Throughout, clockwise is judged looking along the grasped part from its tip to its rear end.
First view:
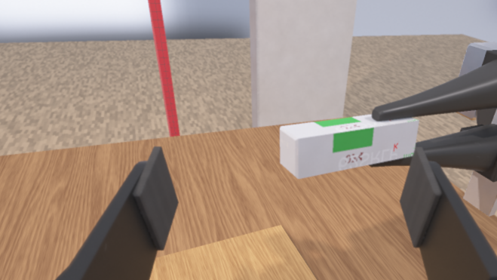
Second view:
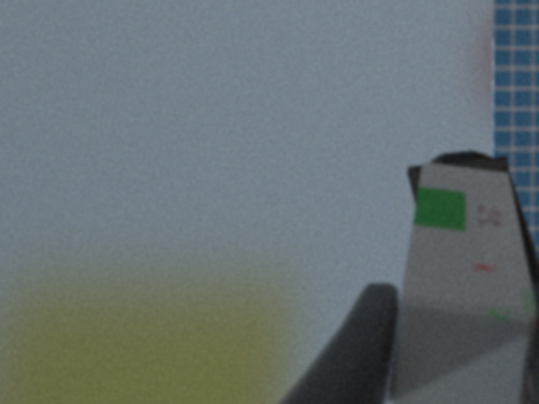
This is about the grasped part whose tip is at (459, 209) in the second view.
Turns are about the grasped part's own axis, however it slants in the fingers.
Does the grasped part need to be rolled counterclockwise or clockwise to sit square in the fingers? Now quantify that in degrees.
Clockwise, 8 degrees
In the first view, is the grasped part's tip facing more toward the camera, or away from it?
Toward
